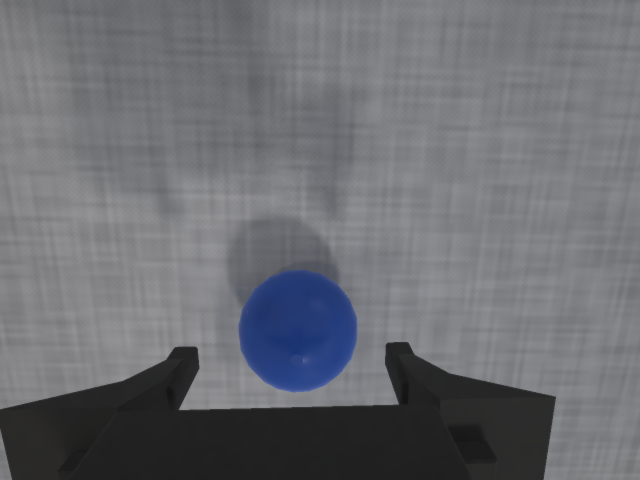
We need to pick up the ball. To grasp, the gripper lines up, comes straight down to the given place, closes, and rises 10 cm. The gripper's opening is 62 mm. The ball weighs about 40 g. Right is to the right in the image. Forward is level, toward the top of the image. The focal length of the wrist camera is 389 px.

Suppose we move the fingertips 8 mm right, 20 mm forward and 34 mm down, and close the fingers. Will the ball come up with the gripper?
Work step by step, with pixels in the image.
Open fingertips: [237, 269] and [389, 266]
Their height above the table: 27 mm
Way in: clear.
The fingers overlap it by 1 mm from their tips.
They only catch its edge, so the first finger pushes it aside.
Answer: No
